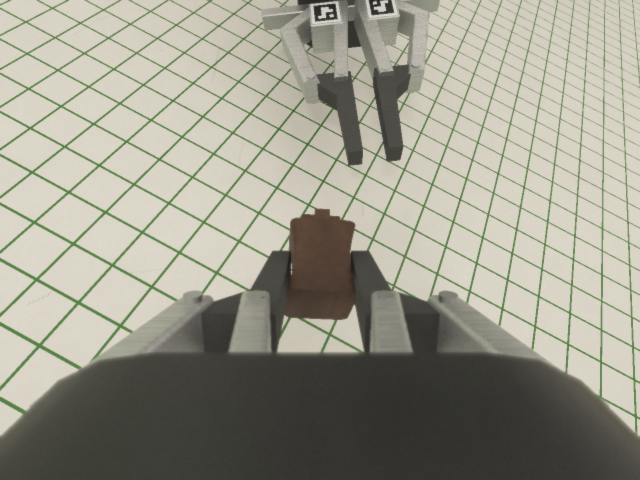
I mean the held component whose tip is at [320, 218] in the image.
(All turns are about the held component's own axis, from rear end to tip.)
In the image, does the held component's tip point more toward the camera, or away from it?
Away
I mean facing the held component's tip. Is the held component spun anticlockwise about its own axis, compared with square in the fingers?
Yes
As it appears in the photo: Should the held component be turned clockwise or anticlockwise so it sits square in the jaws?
Anticlockwise
